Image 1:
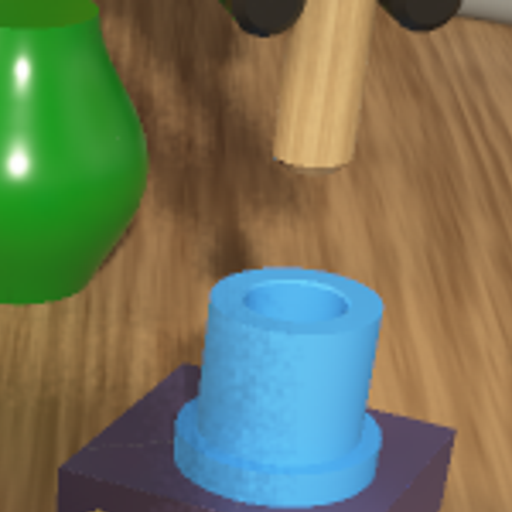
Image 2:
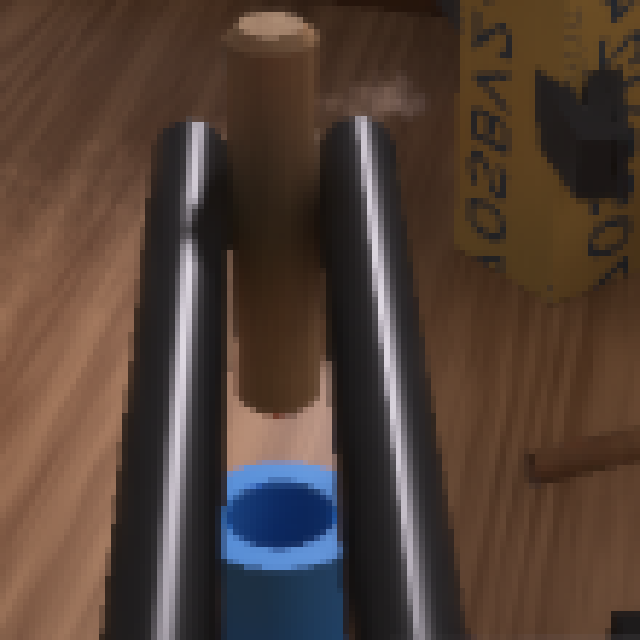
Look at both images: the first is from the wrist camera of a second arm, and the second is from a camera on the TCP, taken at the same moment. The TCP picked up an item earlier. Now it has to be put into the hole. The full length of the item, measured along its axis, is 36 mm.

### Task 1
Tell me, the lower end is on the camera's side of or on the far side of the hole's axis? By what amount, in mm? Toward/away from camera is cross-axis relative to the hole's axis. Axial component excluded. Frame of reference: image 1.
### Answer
Far side, 0.9 mm

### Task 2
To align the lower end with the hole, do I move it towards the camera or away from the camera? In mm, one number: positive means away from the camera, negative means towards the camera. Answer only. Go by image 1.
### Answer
-0.9
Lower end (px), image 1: [311, 166]
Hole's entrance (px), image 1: [296, 300]
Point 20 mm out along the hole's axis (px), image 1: [325, 93]
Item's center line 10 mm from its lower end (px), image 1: [326, 57]
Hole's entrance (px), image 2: [280, 513]
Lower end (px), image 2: [278, 401]
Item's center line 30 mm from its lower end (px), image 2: [272, 94]
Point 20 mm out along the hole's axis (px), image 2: [276, 327]
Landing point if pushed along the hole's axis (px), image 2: [281, 519]
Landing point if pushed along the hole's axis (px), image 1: [292, 296]
